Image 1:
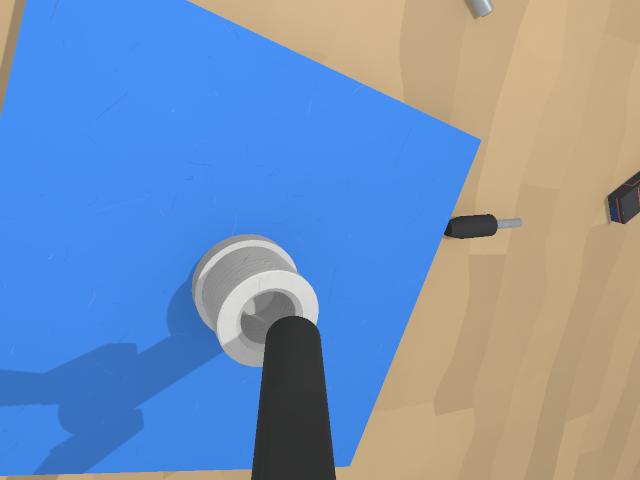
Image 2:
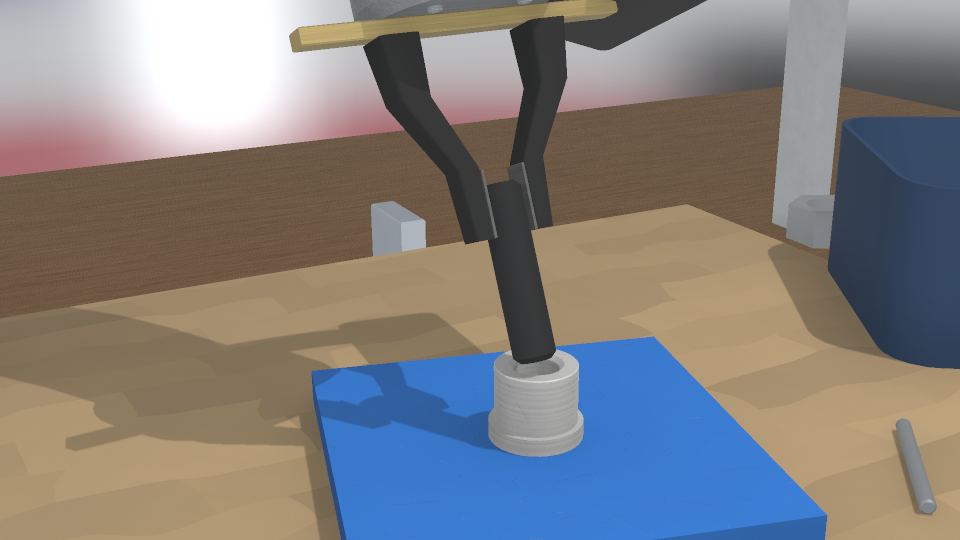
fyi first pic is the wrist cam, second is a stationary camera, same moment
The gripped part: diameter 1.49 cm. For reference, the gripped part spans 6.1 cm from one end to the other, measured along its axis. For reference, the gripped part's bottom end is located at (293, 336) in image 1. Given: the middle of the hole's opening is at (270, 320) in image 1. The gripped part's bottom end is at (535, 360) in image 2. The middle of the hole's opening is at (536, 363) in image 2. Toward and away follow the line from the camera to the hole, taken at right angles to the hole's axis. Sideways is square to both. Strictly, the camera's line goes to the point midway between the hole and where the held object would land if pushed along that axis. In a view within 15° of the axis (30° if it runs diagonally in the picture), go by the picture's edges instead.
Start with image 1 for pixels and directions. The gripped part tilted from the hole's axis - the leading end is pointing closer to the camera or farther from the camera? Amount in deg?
11° farther

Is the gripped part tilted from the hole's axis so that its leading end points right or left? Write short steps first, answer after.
Leading end at (293, 336)
20 mm back along its center line: (293, 381)
If it were straight, that would be at (323, 376)
The difference has a component of 27.1 px left
At about 4.33 px/mm, that's 27.1 / 4.33 = 6.3 mm
Its rear end leans asin(6.3 / 20) = 18° that way, so its leading end points right
So: Right

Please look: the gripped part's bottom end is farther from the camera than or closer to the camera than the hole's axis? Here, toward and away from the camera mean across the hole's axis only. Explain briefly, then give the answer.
Image 1: leading end at (293, 336), hole at (270, 320)
Image 2: leading end at (535, 360), hole at (536, 363)
Let g be the gap along the axis, d the offset away from image 1's camera, and s the offset to the right in image 1
s ≈ 2.4 mm
In image 1 it looks 7.1 mm out along the axis: 0.55 g + 0.83 d - 0.01 s = 7.1
In image 2 it looks 1.0 mm out along the axis: 0.91 g - 0.38 d - 0.16 s = 1.0
Solving: g = 4.0 mm, d = 5.9 mm
So: Farther

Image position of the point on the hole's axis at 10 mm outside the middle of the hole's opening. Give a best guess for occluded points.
(283, 338)

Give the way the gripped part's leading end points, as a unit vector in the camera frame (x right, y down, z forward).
[-0.06, -0.33, 0.94]

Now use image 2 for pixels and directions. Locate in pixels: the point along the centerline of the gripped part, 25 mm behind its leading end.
(520, 288)

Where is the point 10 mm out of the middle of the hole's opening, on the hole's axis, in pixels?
(536, 336)

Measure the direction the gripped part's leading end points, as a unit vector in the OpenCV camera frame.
[0.21, 0.98, 0.03]

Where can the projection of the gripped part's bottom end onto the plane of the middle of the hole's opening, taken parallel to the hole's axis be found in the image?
(535, 371)

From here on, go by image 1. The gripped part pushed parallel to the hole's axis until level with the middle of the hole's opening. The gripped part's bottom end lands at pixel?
(288, 329)

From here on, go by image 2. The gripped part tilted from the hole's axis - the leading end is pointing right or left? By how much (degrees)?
12° right

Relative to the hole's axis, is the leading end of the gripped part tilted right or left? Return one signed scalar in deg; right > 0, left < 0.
12

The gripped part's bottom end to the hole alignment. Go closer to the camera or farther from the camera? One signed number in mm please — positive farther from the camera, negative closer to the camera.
6.4
